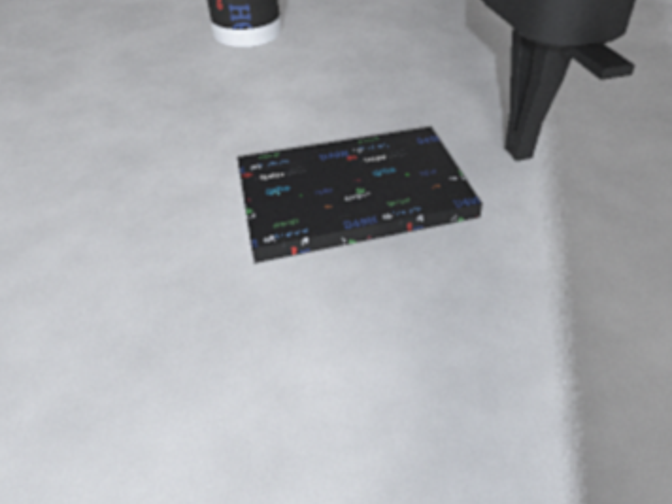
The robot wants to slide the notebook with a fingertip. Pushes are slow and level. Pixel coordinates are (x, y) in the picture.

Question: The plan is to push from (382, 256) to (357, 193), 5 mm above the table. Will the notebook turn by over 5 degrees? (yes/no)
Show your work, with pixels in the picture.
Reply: In the picture, it goes mostly up.
The center of mass is at (354, 186).
The push's line passes through the center of mass.
Pushing up, through the center of mass, slides it with almost no turn.
Answer: no
